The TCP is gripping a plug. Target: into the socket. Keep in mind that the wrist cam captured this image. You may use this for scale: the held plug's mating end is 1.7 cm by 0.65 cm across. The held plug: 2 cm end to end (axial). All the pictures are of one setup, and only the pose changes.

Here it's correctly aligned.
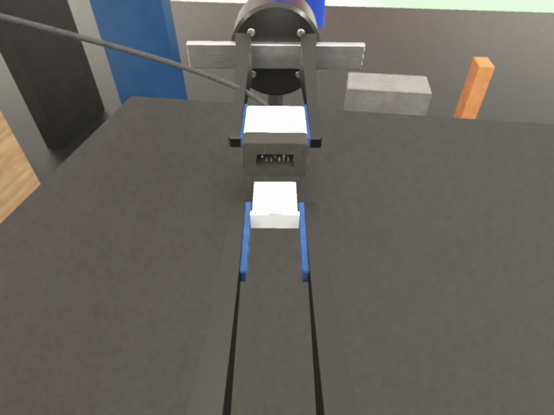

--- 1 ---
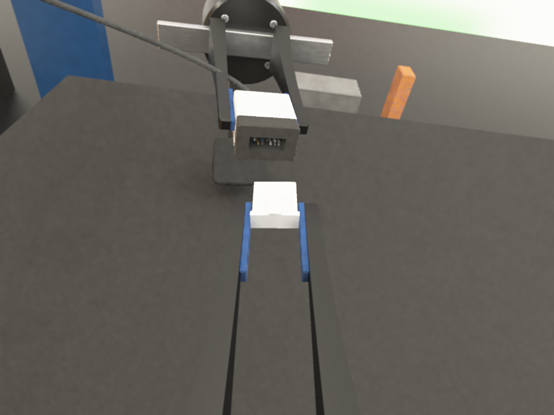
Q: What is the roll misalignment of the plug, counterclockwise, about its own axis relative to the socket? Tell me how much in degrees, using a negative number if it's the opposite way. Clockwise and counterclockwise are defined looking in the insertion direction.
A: 8
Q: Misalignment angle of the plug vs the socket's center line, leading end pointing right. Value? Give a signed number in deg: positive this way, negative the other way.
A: 7
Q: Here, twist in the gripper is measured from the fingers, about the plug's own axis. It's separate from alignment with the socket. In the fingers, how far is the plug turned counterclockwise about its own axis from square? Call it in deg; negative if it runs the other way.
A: 0
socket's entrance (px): (267, 144)

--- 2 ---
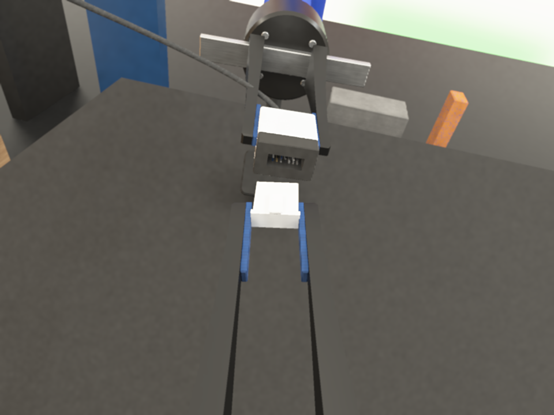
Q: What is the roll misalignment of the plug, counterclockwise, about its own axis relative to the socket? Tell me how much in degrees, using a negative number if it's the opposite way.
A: 8
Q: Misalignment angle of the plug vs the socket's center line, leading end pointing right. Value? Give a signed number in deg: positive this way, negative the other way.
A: 2
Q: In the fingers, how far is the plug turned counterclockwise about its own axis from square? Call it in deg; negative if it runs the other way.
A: 0
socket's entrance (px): (285, 162)
